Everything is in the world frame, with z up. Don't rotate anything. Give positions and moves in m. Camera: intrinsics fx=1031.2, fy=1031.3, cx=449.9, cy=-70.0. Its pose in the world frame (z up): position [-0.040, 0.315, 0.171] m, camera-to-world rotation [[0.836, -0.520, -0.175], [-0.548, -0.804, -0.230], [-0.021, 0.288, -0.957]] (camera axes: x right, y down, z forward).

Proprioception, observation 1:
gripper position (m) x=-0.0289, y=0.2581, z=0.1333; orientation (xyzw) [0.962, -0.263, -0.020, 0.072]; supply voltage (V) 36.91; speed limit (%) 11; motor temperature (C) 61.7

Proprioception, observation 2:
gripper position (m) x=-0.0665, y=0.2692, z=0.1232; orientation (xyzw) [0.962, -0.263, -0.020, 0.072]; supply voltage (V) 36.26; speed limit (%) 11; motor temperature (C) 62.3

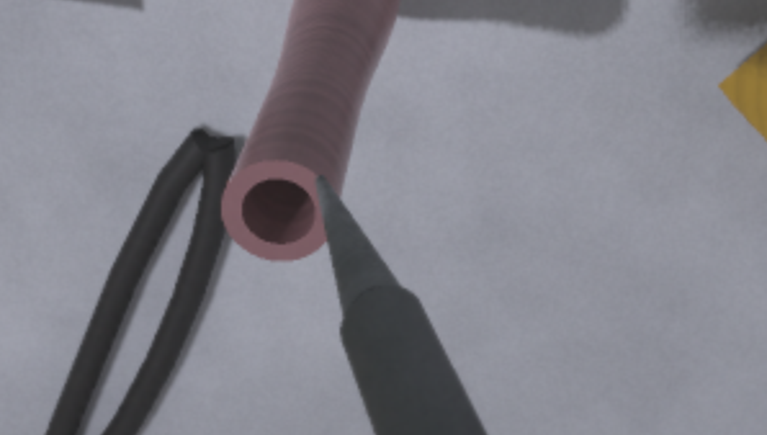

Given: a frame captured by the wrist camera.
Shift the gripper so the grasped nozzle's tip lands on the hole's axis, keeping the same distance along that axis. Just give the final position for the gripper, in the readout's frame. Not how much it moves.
x=-0.0743, y=0.2667, z=0.1232
